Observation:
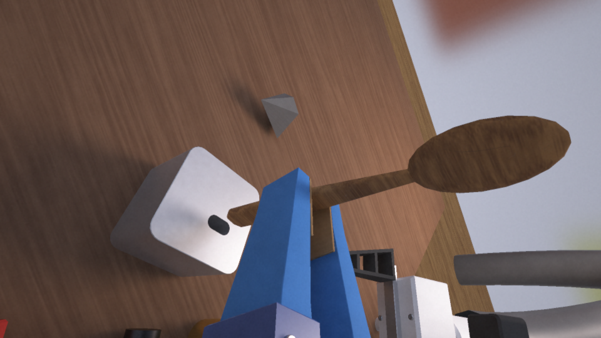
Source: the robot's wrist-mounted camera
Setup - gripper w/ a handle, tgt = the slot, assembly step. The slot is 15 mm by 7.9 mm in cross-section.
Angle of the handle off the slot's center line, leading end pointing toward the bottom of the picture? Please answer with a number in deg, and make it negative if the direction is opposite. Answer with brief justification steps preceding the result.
Leading end at (232, 219)
50 mm back along its center line: (304, 201)
If it were straight, that would be at (305, 202)
The difference has a component of 1.0 px toward the top of the picture
At about 2.33 px/mm, that's 1.0 / 2.33 = 0.4 mm
Its rear end leans asin(0.4 / 50) = 0° that way
=> 0
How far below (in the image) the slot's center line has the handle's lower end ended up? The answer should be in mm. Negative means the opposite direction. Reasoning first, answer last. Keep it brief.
Leading end at (232, 219), slot at (219, 225)
Gap along the axis ≈ 10.2 mm
Pushed straight in, it lands at (220, 221)
Its miss has a component of 3.0 px toward the top of the picture
Scale that way ≈ 1.83 px/mm
Offset = 3.0 / 1.83 = 1.6 mm
=> -1.6
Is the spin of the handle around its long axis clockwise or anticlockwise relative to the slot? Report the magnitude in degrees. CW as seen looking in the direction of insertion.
Clockwise, 9°
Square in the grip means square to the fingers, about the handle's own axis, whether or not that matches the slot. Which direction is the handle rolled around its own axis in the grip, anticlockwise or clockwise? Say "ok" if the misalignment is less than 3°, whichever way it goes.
Clockwise
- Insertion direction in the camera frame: [-0.77, 0.24, 0.58]
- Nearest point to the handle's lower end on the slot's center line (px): (230, 222)
